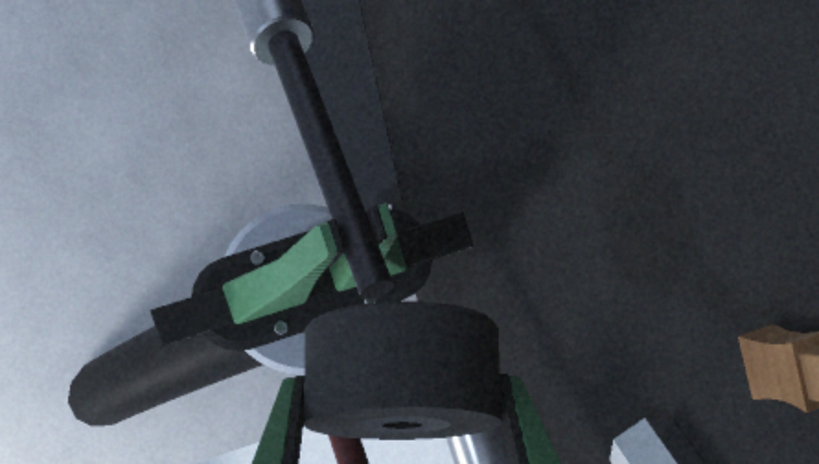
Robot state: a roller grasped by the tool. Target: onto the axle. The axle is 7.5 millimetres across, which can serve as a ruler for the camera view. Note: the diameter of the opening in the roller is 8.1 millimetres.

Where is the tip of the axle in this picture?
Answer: (376, 290)

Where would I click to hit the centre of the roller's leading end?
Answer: (400, 329)

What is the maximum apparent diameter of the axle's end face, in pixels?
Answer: 36

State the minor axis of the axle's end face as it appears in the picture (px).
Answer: 15

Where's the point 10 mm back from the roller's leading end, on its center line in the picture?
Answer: (401, 377)

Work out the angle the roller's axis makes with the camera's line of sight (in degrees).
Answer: 74

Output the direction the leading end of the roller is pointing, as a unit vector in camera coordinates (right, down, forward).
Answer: [0.00, -0.98, 0.21]

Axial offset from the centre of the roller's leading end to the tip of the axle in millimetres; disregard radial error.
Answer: 10.5 mm

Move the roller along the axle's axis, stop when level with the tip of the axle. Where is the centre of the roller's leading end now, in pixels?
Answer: (384, 285)

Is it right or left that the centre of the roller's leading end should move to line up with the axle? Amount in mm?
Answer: 1.8 mm left

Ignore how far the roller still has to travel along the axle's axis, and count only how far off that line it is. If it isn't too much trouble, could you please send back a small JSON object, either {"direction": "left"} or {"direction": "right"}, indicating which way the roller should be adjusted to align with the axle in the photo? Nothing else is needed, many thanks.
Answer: {"direction": "left"}

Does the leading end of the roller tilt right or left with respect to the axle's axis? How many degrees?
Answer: 19° right

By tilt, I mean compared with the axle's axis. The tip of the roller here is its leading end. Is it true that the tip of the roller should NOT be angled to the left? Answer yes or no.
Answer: no

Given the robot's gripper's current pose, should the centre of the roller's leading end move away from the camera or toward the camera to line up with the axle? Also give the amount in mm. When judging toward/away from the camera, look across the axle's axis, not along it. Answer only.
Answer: 0.7 mm away

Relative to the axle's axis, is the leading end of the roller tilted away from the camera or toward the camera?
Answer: toward

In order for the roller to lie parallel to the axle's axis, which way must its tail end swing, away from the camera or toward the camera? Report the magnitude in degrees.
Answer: 5° toward
